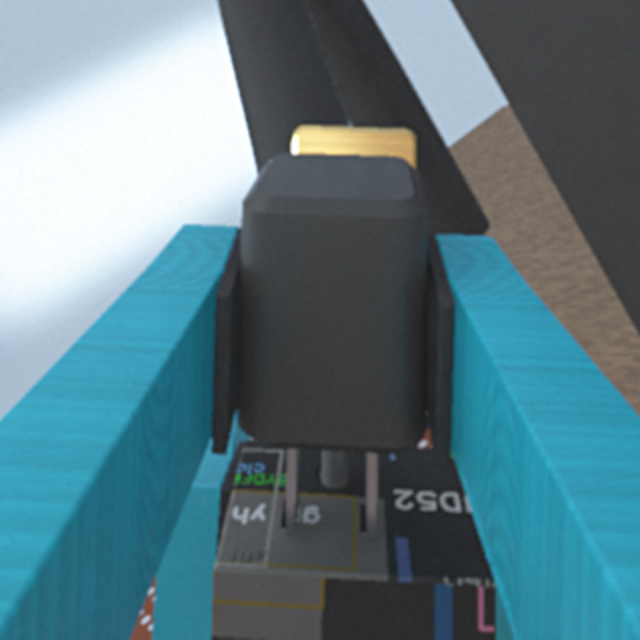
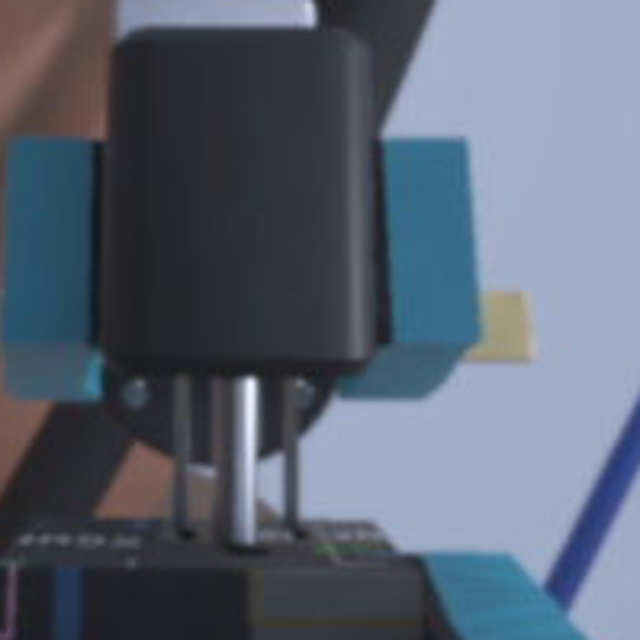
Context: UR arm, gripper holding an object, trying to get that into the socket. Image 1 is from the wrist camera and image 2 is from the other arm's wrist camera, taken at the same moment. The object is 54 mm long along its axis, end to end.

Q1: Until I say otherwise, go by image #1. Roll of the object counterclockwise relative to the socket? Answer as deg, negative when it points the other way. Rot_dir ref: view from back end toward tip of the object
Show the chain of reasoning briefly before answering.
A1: Across its tip, its midline runs from [291, 502] to [376, 507]
Matched to the socket, that would run from [290, 503] to [376, 507]
So it's rolled about 1° clockwise
=> -1
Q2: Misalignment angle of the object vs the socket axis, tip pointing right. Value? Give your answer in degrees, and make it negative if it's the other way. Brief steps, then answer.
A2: Tip at [333, 505]
50 mm back along its center line: [336, 197]
If it were straight, that would be at [339, 197]
The difference has a component of 2.3 px left
At about 5.81 px/mm, that's 2.3 / 5.81 = 0.4 mm
Its back end leans asin(0.4 / 50) = 0° that way
=> 0
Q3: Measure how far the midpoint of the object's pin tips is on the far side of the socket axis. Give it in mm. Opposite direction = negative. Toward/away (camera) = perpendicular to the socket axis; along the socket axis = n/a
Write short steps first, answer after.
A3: Image #1: tip at [333, 505], socket at [327, 495]
Image #2: tip at [235, 535], socket at [245, 542]
Let g be the gap along the axis, d the offset away from image #1's camera, and s the offset to the right in image #1
s ≈ 1.0 mm
In image #1 it looks -1.4 mm out along the axis: 0.85 g + 0.53 d = -1.4
In image #2 it looks 0.6 mm out along the axis: 0.99 g - 0.15 d - 0.01 s = 0.6
Solving: g = 0.2 mm, d = -2.9 mm
=> -2.9
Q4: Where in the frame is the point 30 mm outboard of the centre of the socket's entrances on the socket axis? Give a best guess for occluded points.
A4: [331, 312]
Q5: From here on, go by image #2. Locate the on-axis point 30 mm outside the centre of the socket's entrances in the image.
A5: [244, 260]
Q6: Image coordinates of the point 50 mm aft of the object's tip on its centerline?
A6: [238, 89]
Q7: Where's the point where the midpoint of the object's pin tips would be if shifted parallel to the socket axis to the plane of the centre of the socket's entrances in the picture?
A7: [235, 537]
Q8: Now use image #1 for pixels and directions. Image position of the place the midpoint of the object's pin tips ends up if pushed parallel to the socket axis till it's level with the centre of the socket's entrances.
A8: [333, 506]
